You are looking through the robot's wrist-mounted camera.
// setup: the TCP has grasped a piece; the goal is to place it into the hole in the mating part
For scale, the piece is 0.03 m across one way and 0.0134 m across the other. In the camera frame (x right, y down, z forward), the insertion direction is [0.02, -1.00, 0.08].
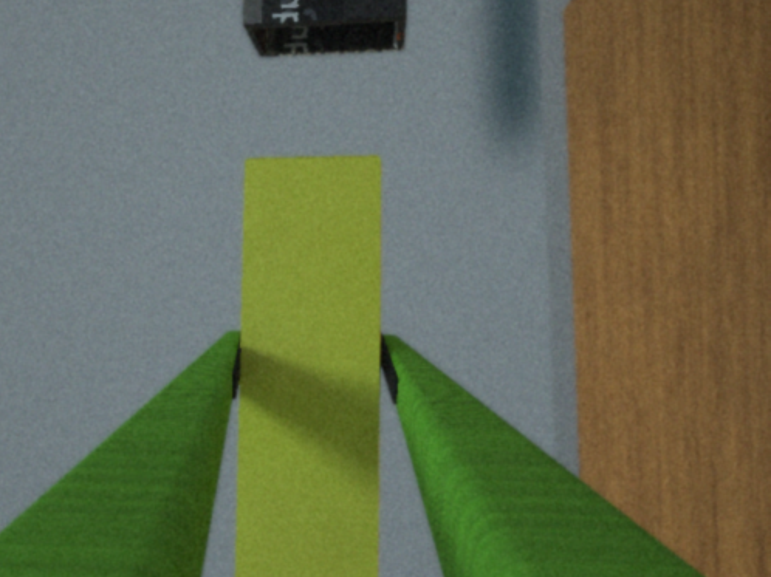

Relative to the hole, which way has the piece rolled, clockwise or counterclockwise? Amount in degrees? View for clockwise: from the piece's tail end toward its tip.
counterclockwise, 0.9°

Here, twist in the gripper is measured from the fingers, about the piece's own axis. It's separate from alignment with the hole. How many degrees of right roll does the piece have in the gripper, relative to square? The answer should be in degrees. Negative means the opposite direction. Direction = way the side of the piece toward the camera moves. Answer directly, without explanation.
-9.4

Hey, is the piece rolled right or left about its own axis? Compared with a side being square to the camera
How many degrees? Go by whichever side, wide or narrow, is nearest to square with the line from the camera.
left, 7.2°

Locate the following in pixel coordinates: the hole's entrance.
[326, 39]

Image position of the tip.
[315, 161]

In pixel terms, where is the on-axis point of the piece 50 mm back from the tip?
[311, 382]

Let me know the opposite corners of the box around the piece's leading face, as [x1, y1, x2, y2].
[248, 154, 378, 168]

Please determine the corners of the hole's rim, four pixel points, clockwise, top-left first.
[255, 30], [394, 22], [393, 48], [266, 54]

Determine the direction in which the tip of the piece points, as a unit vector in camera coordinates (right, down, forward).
[0.02, -1.00, 0.08]

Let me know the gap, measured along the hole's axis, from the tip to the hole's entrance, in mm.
28.9 mm

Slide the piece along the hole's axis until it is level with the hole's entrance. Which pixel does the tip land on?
[317, 39]

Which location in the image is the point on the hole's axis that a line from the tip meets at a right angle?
[325, 161]

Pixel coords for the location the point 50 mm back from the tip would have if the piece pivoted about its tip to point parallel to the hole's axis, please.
[311, 382]

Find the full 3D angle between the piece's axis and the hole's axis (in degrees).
0.0°
